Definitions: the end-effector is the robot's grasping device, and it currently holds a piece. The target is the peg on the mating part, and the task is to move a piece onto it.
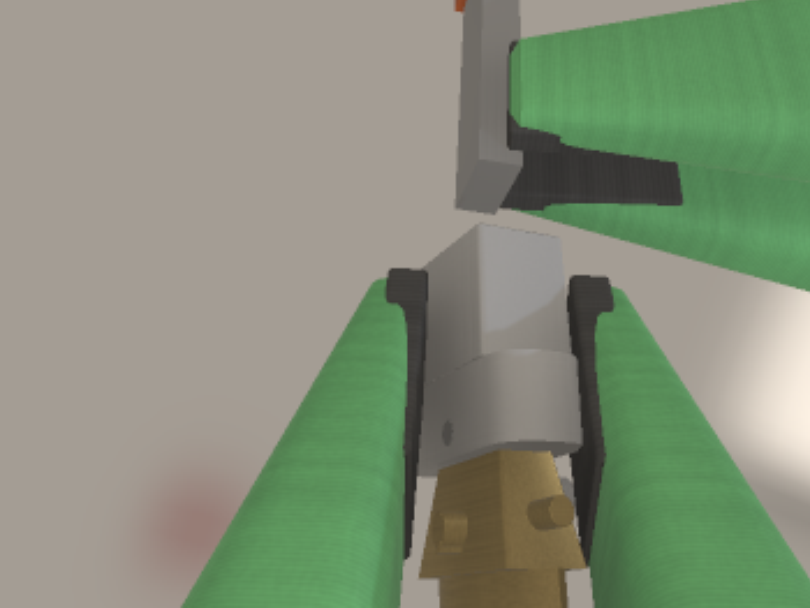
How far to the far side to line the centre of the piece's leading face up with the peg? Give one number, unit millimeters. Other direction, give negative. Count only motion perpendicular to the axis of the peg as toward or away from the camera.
-2

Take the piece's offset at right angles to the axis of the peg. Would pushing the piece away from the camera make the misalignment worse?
Yes

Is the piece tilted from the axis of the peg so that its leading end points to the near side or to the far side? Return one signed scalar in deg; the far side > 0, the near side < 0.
-6

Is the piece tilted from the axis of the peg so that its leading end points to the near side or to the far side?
near side

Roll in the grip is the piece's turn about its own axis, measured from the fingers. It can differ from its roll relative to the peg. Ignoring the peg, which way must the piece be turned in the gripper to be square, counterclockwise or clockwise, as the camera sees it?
It must be turned counterclockwise in the gripper.

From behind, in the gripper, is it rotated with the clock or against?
with

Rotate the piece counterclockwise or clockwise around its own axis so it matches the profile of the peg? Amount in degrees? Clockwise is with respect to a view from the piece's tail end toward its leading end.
12 degrees counterclockwise

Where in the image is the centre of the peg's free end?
[487, 188]

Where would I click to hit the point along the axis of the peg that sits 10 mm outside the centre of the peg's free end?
[486, 241]

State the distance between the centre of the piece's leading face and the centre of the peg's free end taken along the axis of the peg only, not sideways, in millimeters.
12

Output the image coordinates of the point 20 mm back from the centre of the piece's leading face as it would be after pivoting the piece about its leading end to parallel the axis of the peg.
[482, 382]

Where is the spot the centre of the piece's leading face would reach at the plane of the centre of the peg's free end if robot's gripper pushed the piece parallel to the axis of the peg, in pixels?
[485, 193]
